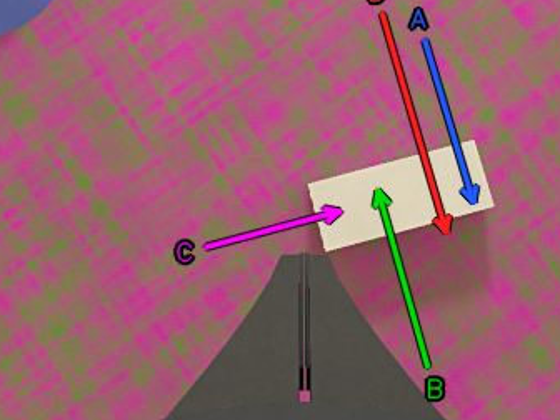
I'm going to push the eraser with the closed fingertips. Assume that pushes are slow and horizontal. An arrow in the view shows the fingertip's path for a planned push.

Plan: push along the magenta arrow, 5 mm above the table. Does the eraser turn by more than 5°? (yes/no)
no
